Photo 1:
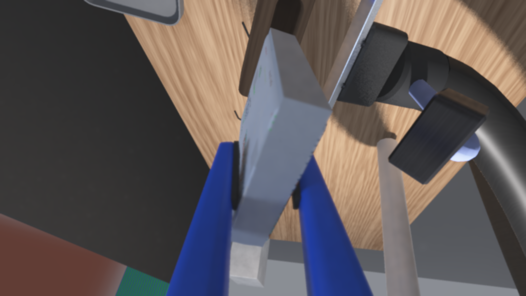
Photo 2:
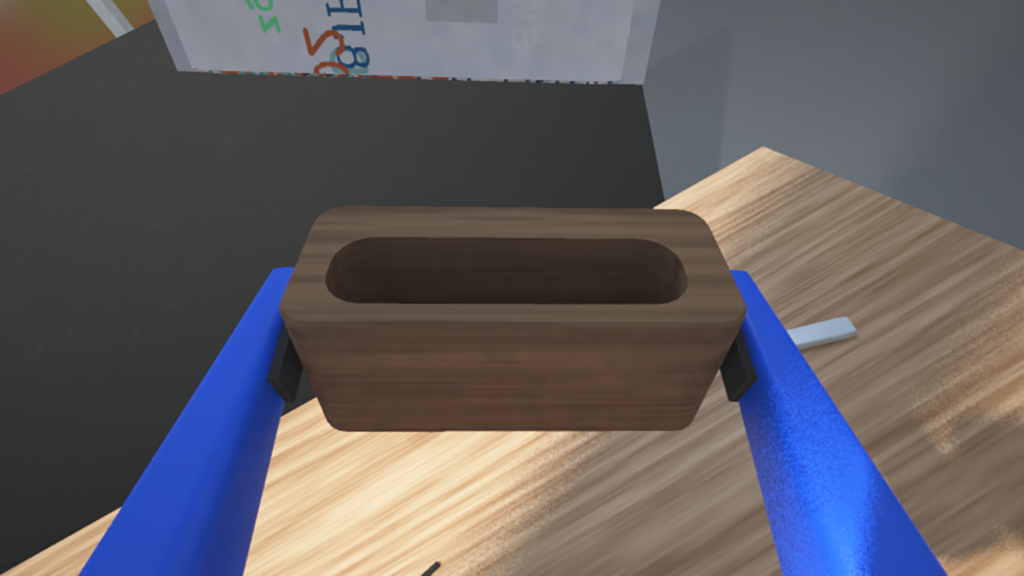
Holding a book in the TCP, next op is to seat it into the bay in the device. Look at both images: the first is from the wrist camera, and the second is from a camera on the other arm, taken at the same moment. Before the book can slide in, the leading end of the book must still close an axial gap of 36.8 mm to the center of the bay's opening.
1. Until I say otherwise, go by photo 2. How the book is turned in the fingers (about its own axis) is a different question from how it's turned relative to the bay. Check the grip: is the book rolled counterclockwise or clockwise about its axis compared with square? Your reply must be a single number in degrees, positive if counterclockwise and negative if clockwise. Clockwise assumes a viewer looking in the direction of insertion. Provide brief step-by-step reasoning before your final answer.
Across its leading end, its midline runs from x=196, y=51 to x=633, y=64
Square in the fingers, that would run from x=174, y=77 to x=615, y=41
So it's rolled about 17° clockwise
=> -17
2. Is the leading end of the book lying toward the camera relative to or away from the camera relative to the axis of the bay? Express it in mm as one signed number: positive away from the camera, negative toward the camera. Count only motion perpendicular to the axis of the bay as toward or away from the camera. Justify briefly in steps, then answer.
Photo 2: leading end at x=415, y=57, bay at x=508, y=268
Photo 1: leading end at x=264, y=86, bay at x=277, y=49
Let g be the gap along the axis, d the offset away from photo 2's camera, and s the offset to the right in photo 2
s ≈ -14.0 mm
In photo 2 it looks 31.2 mm out along the axis: 0.74 g + 0.67 d + 0.06 s = 31.2
In photo 1 it looks -12.8 mm across the axis (right is positive): -0.9 d + 0.44 s = -12.8
Solving: g = 36.6 mm, d = 7.4 mm
=> 7.4
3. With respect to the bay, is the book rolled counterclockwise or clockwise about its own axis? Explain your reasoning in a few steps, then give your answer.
Across its leading end, its midline runs from x=196, y=51 to x=633, y=64
Matched to the bay, that would run from x=192, y=54 to x=632, y=61
So it's rolled about 2° clockwise
=> clockwise
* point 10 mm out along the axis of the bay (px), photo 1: x=278, y=53
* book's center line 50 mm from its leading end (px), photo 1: x=267, y=127
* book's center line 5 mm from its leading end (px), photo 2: x=411, y=21
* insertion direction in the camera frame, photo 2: [-0.02, 0.71, 0.70]
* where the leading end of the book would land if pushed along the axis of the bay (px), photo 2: x=435, y=247
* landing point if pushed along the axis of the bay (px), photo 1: x=263, y=67
